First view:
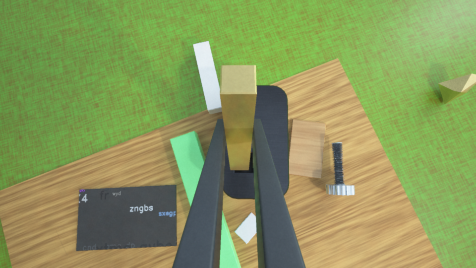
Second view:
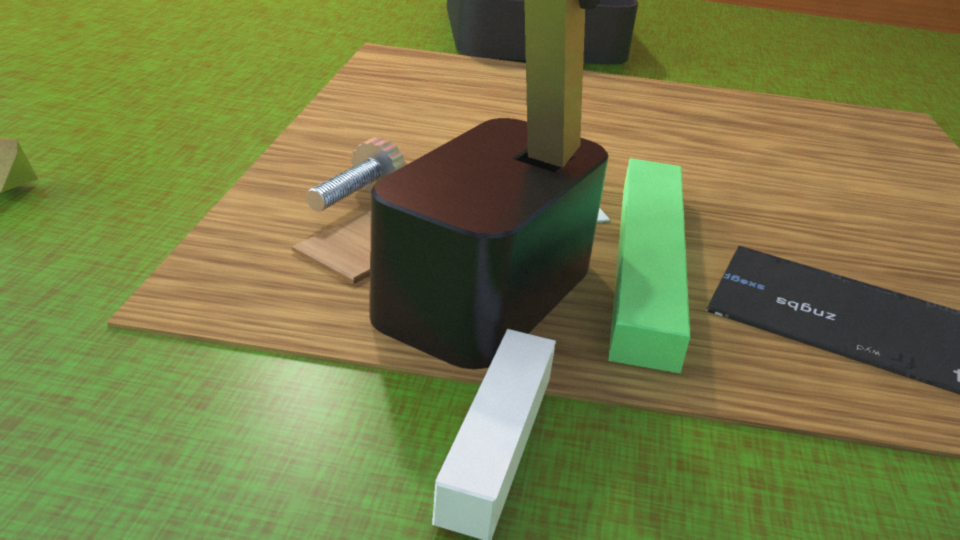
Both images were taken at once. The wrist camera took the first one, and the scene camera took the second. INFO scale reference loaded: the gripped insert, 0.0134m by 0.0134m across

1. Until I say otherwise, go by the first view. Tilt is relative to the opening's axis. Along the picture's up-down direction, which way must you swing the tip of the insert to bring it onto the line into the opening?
Upward
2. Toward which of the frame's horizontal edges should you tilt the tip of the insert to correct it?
Toward the top edge
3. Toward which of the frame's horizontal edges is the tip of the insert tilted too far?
Toward the bottom edge
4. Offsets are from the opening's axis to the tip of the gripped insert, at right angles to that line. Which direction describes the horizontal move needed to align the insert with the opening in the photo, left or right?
Right
